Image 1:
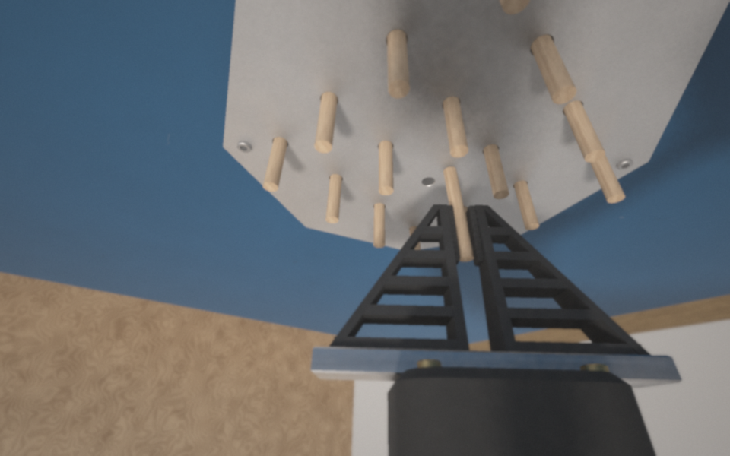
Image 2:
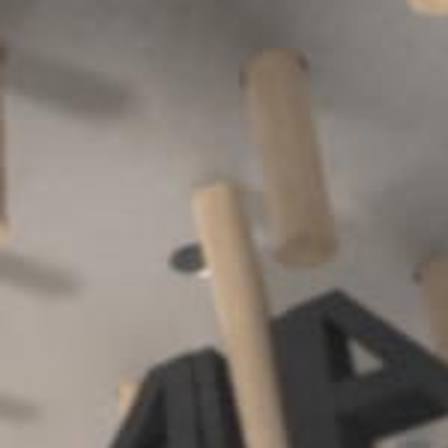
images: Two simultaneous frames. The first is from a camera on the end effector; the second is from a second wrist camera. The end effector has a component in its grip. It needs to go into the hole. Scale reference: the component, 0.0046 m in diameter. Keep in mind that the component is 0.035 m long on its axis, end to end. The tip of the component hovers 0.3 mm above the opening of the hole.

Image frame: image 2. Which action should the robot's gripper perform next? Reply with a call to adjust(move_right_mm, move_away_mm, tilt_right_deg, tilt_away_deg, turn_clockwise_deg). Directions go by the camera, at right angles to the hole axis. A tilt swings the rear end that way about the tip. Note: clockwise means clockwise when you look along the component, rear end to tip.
adjust(-2.8, 9.2, -4, -1, 0)
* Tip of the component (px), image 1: [449, 170]
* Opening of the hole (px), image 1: [428, 181]
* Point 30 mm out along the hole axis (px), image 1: [434, 251]
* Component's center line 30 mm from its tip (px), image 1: [463, 244]
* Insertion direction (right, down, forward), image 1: [0.03, -0.86, 0.52]
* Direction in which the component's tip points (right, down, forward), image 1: [-0.03, -0.88, 0.47]
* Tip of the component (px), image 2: [217, 198]
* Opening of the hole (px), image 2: [195, 260]
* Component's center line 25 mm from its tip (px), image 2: [272, 428]
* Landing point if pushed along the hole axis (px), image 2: [217, 196]
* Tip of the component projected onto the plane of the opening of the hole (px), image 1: [449, 170]
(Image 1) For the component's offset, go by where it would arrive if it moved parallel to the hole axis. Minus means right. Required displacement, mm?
8.2 mm
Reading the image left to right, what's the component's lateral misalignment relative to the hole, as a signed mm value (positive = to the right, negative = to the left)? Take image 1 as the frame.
+8.2 mm
